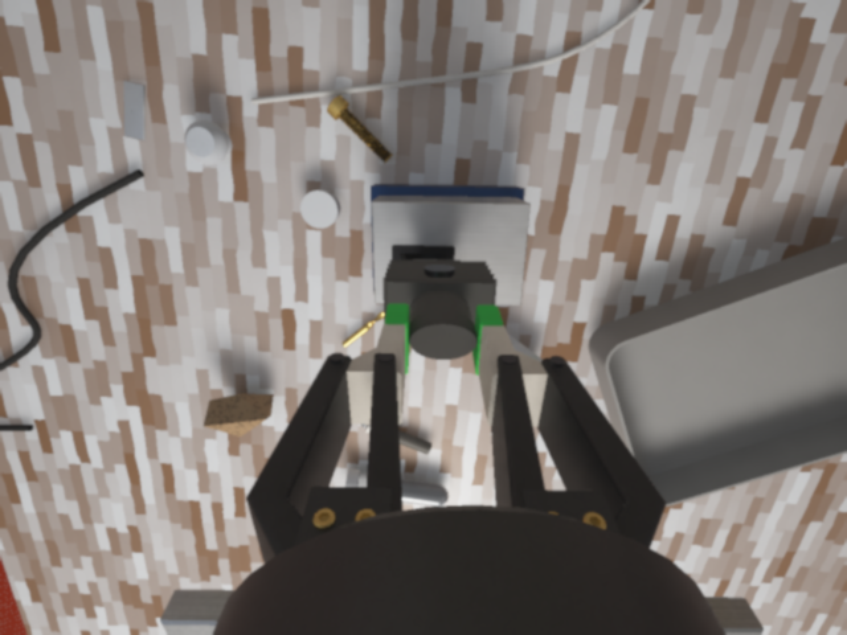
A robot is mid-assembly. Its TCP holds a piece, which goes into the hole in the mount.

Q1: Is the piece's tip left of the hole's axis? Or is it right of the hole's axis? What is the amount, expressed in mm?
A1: right, 8 mm

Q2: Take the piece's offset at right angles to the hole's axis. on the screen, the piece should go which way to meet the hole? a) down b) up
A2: b

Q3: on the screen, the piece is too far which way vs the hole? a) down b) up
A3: a

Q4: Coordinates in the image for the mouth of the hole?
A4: (423, 266)

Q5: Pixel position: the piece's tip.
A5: (436, 271)

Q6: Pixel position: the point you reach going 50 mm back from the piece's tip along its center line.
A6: (438, 295)

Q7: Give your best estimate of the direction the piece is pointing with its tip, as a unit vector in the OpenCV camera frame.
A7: [0.00, -0.34, 0.94]

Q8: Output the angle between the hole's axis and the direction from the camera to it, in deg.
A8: 12.9°

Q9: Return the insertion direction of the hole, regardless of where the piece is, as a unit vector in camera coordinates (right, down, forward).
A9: [0.00, -0.34, 0.94]

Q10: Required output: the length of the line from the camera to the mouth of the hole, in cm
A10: 27.4 cm

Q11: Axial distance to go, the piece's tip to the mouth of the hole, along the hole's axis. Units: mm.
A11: Can't tell exactly when looking along the axis: about 0 to 27 mm. A side view would settle it.

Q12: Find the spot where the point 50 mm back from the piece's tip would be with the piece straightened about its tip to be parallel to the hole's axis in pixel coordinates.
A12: (438, 295)

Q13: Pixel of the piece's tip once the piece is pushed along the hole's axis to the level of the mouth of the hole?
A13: (435, 269)
